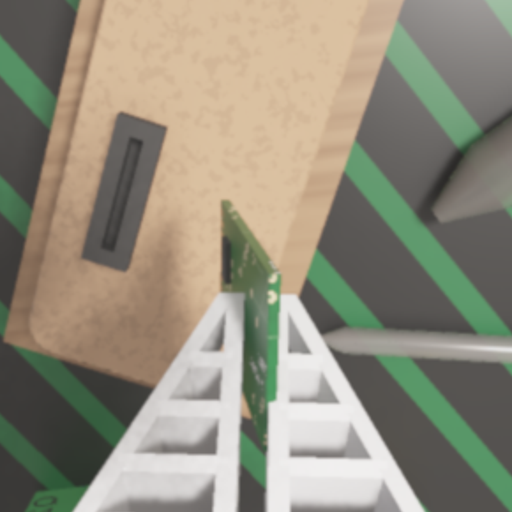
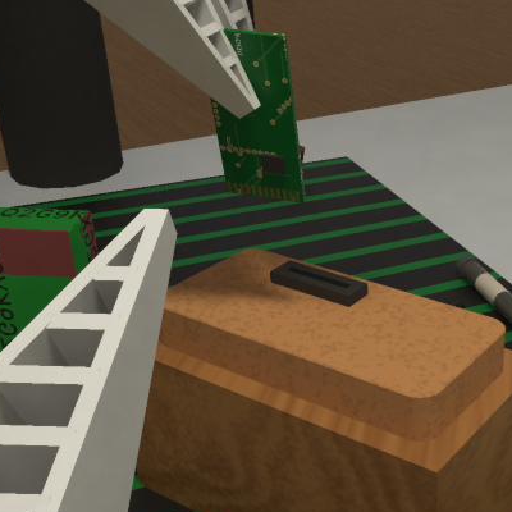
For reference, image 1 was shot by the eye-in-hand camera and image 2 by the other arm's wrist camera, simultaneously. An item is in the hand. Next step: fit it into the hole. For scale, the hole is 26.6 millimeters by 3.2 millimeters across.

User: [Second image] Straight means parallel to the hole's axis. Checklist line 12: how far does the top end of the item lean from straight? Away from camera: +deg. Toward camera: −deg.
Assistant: -11°
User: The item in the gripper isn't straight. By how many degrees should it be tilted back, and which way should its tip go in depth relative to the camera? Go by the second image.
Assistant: 11°, tip toward the camera
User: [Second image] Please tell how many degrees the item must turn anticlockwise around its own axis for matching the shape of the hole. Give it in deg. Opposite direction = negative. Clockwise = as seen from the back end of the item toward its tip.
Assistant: -16
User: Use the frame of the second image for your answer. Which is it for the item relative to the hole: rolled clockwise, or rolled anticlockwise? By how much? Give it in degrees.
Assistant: anticlockwise, 16°
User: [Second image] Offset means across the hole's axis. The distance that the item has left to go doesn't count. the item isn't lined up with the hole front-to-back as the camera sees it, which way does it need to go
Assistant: back, away from the camera
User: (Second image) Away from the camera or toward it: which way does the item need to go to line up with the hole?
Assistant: away
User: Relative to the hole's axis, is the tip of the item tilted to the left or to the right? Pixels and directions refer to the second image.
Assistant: right
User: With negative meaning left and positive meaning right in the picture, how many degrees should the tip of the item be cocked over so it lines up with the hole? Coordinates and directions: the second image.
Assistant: -3°
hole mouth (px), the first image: (121, 195)
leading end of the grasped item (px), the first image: (224, 266)
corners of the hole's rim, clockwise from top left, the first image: (129, 136), (143, 140), (113, 252), (100, 248)
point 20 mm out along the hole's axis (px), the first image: (103, 215)
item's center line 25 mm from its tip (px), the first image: (243, 305)
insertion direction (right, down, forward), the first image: [0.06, -0.37, 0.93]
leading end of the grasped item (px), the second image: (266, 196)
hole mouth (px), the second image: (318, 277)
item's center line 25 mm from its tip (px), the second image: (255, 123)
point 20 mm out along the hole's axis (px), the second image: (315, 224)
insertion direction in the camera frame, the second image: [-0.01, 0.89, 0.45]
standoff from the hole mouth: 39.7 mm
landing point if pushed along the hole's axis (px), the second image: (275, 310)
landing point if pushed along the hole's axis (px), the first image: (239, 218)
